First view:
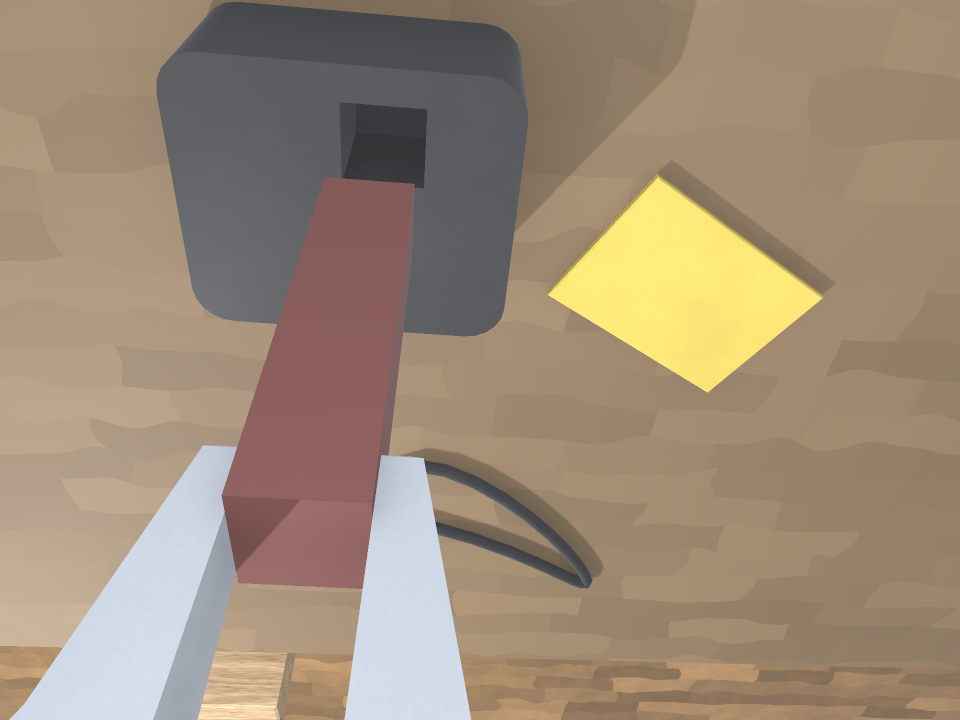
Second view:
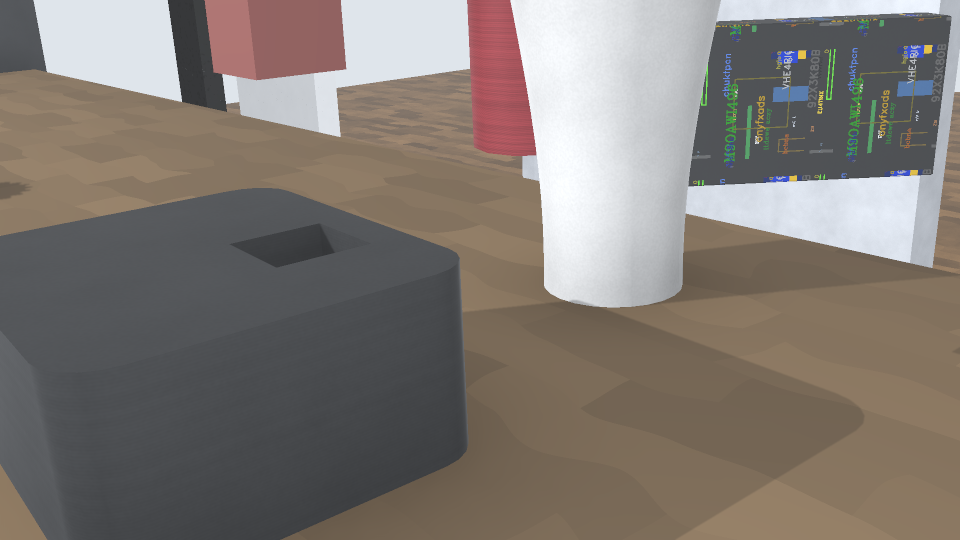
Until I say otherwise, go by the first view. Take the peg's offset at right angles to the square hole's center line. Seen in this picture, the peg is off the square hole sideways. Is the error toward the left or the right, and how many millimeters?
Toward the right, 1 mm
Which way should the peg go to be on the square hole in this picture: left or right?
left
